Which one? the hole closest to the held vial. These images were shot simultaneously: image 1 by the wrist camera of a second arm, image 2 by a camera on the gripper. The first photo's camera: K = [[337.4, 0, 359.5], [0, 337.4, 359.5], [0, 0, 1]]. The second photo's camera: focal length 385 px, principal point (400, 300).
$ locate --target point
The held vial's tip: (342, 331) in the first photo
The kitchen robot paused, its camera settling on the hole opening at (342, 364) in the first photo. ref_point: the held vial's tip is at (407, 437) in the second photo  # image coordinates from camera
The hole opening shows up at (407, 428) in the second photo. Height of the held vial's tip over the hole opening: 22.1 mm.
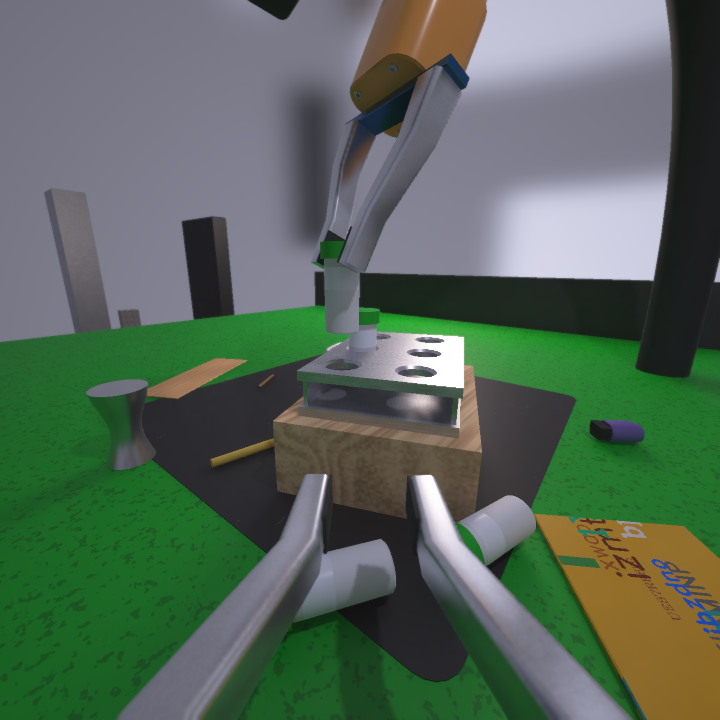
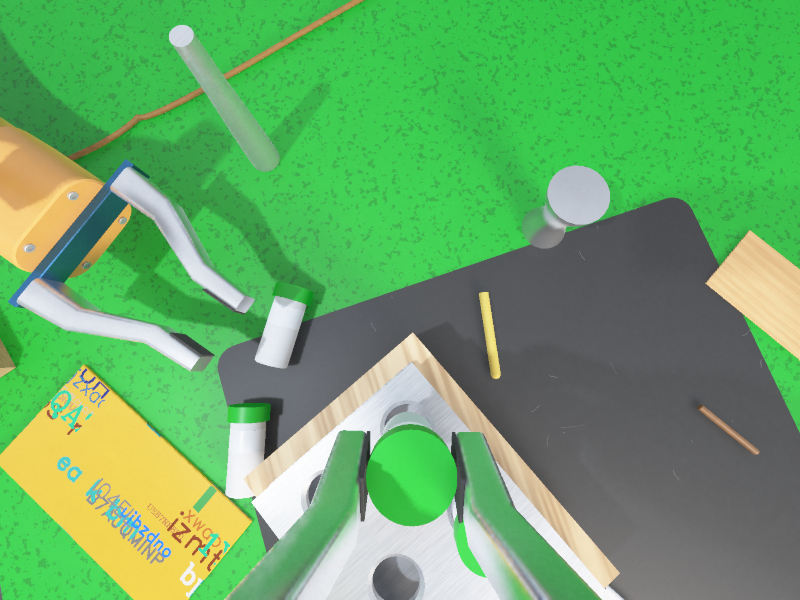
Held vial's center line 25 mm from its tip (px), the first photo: (342, 291)
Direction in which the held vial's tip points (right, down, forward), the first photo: [-0.01, 0.96, 0.26]
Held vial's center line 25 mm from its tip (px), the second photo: (409, 452)
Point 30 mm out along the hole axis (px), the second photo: (408, 441)
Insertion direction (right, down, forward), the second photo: [0.01, 0.15, 0.99]
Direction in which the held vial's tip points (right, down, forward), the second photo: [0.00, 0.15, 0.99]
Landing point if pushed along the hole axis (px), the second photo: (407, 428)
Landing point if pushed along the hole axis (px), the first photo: (342, 364)
